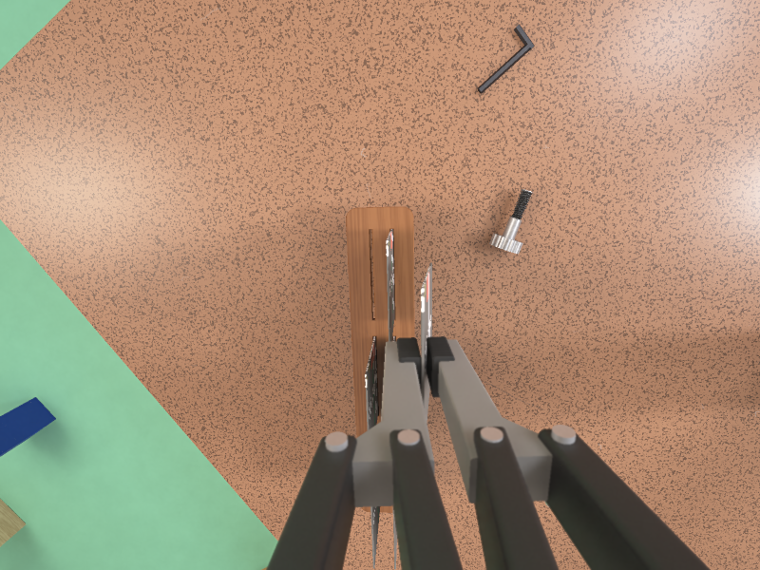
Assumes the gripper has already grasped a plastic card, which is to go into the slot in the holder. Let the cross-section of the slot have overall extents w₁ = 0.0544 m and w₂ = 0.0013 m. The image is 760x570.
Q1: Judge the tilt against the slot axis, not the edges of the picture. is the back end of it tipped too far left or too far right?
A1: left
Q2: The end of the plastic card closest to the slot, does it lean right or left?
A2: It leans right.
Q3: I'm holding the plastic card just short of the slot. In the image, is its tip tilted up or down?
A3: Down
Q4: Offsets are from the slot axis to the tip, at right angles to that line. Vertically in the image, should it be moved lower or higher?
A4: Higher
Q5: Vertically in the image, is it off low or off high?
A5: Low
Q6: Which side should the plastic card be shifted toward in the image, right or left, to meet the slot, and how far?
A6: Left, 33.2 mm
